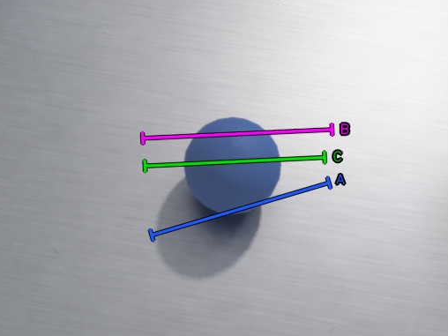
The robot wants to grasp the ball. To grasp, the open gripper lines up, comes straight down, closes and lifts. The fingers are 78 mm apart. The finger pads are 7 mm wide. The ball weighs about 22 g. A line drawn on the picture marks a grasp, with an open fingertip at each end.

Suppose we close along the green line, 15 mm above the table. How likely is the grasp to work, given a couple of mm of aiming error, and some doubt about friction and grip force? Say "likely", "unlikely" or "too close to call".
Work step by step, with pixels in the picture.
Open fingertips: (145, 165) and (324, 157)
Way in: clear.
The fingers overlap it by 26 mm from their tips.
Width at the pads: 40 mm
Once gripped, the pads press on it about 10° from head-on.
Weight: about 22 g
Center of mass: (232, 165), 5 mm horizontally from the middle of where it's gripped
The pads can hold that.
Answer: likely
